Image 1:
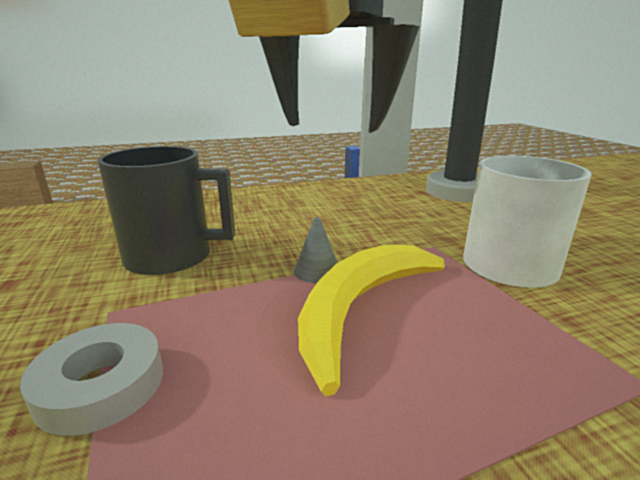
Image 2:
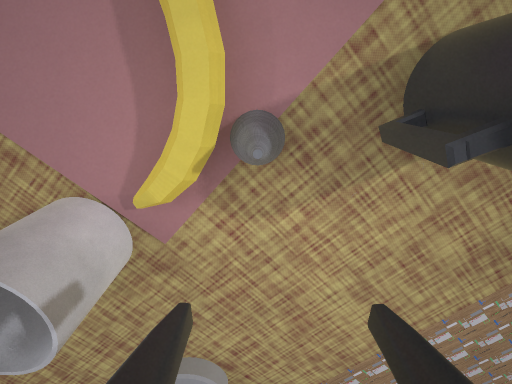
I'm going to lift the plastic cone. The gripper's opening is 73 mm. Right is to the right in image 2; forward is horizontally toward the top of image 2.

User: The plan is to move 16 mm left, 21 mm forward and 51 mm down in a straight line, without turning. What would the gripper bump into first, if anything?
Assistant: Nothing
